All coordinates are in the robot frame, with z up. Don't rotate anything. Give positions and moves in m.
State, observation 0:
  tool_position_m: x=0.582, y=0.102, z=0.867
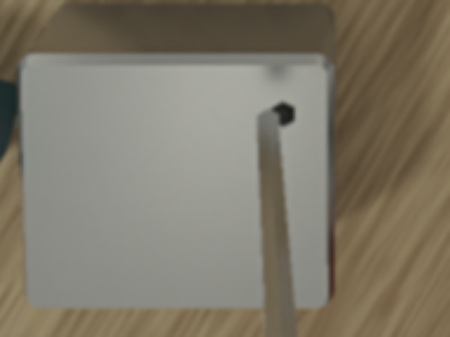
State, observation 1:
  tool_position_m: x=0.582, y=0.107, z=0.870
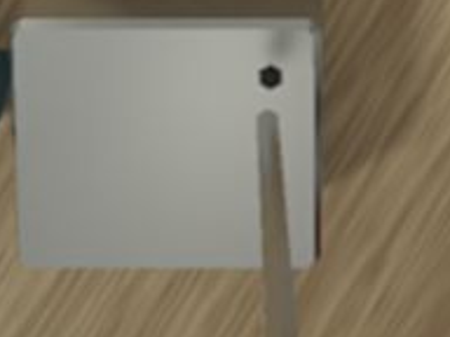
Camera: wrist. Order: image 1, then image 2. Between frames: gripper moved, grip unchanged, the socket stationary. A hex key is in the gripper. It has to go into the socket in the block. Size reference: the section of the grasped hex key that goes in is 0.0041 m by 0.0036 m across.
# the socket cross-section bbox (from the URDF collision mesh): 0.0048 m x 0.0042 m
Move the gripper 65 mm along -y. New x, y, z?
x=0.582, y=0.042, z=0.870
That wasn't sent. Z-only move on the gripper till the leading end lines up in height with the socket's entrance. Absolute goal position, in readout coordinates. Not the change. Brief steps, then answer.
Now at x=0.582, y=0.107, z=0.870
Move by x=0.000, y=0.000, z=-0.009
x: 0.582 + 0.000 = 0.582
y: 0.107 + 0.000 = 0.107
z: 0.870 - 0.009 = 0.861
Final answer: x=0.582, y=0.107, z=0.861
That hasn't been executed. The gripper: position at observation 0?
x=0.582, y=0.102, z=0.867
